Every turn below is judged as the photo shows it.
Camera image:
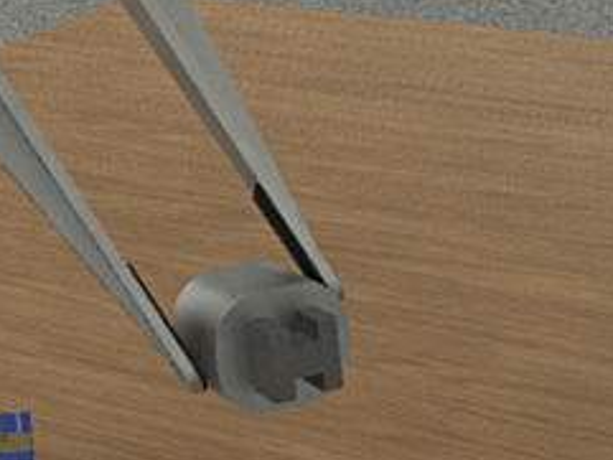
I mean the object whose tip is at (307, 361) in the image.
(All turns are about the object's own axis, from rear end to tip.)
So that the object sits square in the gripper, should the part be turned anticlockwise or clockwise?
anticlockwise
